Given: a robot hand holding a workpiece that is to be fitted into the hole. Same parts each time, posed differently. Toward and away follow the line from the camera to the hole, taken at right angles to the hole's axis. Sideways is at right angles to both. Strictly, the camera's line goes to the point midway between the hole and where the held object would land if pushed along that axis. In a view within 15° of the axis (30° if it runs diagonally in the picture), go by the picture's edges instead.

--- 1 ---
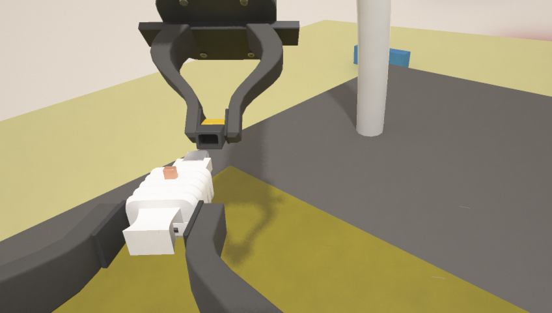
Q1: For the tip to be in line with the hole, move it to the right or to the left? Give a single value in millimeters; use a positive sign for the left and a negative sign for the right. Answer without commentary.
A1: -1
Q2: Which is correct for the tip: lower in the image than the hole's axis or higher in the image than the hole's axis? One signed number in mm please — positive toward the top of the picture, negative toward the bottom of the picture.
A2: -1
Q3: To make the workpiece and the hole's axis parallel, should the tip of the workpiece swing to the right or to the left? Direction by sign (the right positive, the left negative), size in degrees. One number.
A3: +1
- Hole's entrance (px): x=208, y=140

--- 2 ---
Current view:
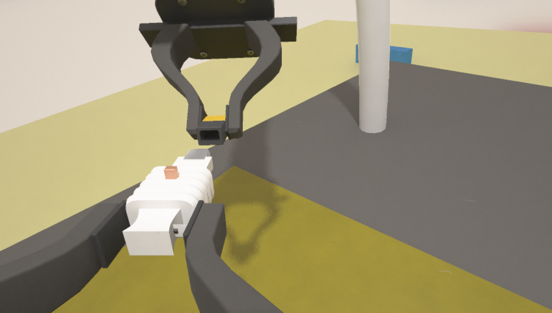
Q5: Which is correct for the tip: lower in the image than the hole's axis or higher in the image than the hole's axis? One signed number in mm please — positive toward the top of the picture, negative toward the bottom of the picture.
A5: -2
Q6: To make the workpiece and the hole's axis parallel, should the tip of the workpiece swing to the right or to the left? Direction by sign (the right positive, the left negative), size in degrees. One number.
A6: 0
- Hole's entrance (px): x=209, y=136

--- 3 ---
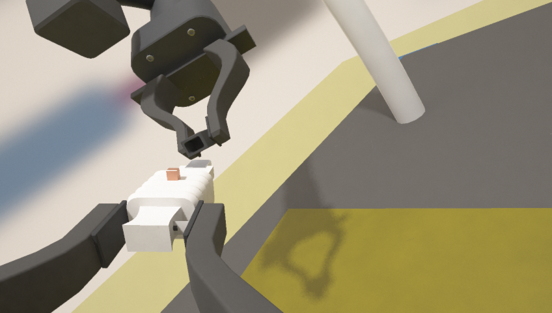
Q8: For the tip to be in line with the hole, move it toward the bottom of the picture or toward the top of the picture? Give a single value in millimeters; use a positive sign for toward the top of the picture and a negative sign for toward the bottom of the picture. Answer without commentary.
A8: +10
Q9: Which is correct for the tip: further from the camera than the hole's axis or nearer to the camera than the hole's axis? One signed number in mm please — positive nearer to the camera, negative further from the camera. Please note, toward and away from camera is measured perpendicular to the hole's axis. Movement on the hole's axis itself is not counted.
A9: +9
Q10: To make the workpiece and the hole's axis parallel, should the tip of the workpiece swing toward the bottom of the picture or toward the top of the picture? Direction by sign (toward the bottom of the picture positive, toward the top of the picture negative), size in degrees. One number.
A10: +8
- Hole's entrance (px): x=194, y=144

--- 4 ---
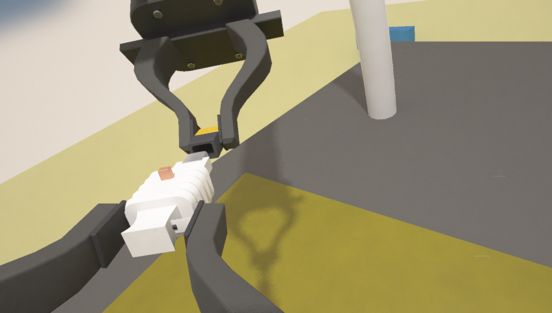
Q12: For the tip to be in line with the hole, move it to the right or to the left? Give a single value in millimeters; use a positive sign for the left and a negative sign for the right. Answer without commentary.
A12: 0
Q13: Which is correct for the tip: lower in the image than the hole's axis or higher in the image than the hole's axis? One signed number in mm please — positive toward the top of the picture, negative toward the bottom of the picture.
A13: 0
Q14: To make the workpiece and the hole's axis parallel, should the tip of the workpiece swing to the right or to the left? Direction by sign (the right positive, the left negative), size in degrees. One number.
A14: 0
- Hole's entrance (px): x=203, y=150

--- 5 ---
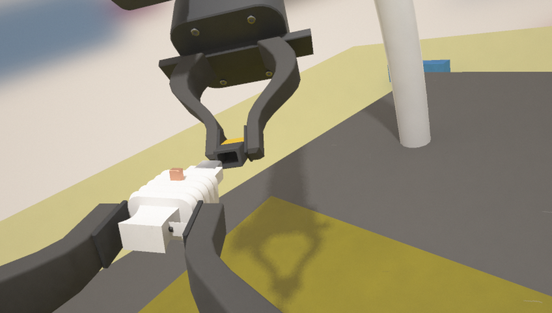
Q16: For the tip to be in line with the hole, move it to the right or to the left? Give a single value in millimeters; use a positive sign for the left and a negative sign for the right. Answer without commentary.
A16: -5
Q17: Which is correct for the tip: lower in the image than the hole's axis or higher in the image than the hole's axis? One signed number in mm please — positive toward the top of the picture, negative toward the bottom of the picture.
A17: -1
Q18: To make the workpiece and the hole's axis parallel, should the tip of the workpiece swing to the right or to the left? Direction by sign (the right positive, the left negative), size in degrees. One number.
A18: -1
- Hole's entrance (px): x=227, y=159

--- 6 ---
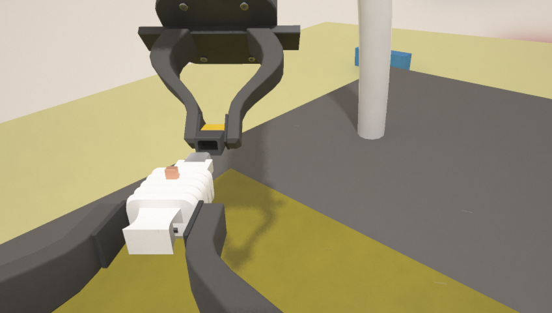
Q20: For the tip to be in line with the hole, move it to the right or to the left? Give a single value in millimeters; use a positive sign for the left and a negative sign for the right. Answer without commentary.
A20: 0
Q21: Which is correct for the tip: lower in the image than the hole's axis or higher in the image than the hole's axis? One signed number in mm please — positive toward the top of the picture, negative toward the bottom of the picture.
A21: 0
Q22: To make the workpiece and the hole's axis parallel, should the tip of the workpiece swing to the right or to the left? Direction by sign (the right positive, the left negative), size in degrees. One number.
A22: 0
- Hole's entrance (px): x=207, y=146

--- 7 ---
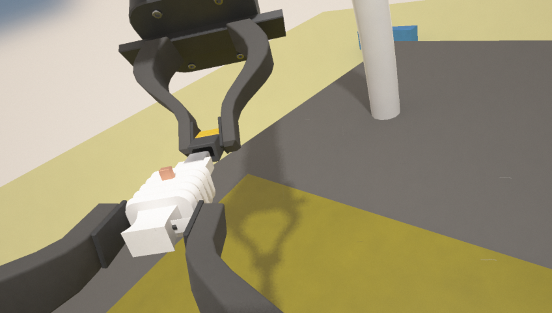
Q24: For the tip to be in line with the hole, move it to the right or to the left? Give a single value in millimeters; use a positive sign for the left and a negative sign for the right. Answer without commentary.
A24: 0
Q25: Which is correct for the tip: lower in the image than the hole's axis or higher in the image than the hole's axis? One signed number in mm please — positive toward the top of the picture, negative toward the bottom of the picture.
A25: 0
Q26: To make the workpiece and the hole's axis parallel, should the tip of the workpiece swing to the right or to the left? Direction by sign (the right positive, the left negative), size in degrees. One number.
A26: 0
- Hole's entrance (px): x=203, y=154
